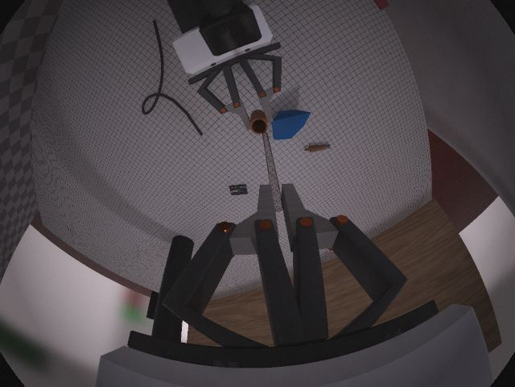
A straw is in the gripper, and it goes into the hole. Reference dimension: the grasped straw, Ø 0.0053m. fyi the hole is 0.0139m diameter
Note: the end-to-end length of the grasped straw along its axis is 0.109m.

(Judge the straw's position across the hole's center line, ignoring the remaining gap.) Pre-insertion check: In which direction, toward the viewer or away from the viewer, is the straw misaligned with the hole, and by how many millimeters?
Away from the viewer, 8 mm

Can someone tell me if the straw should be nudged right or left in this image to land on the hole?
It should be nudged left.

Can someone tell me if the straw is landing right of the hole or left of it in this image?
It's landing right of it.

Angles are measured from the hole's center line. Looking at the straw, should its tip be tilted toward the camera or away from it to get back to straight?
toward
